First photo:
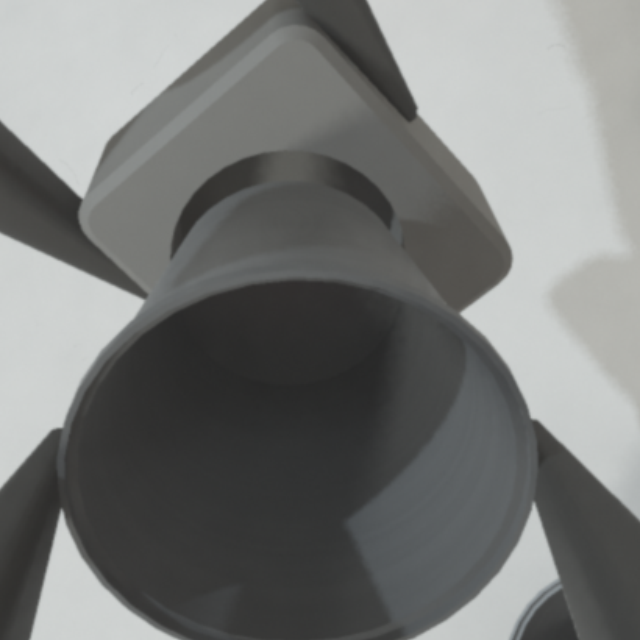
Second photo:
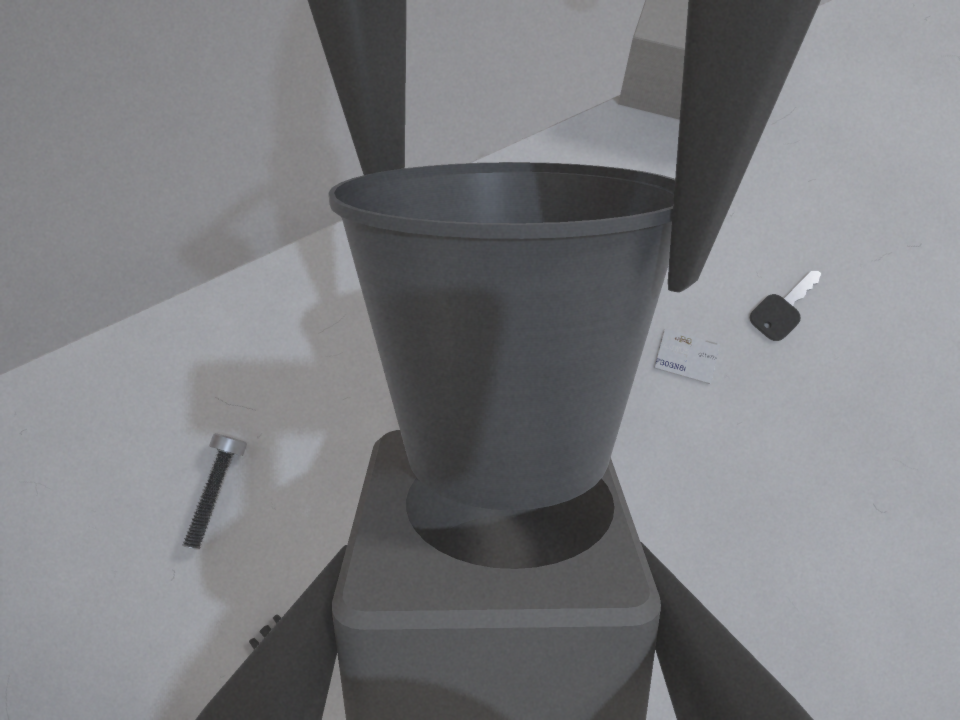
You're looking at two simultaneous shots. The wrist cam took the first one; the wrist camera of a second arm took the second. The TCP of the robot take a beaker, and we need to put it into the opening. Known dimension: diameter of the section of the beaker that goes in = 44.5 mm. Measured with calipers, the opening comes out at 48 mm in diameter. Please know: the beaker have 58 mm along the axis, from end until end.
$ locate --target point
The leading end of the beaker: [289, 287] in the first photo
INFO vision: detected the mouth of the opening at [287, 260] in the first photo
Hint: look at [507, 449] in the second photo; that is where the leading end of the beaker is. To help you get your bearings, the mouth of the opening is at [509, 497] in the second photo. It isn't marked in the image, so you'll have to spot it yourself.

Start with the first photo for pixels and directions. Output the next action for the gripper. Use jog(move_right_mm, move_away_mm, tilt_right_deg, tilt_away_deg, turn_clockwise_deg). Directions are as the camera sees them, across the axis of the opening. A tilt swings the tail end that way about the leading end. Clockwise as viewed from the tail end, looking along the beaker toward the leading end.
jog(0.0, 0.8, 0, 0, 0)
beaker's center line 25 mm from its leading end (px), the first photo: [292, 358]
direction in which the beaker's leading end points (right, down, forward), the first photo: [-0.01, -0.37, 0.93]
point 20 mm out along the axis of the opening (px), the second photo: [510, 422]
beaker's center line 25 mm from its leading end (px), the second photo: [508, 346]
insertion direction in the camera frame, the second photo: [0.01, 0.92, 0.40]
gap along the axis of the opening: 13.4 mm
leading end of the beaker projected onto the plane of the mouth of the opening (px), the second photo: [507, 499]
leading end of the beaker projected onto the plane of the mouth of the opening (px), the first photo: [287, 256]
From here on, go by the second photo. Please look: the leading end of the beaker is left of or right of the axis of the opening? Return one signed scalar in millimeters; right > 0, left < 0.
-0.5
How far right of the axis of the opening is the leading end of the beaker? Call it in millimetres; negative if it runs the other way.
-0.5
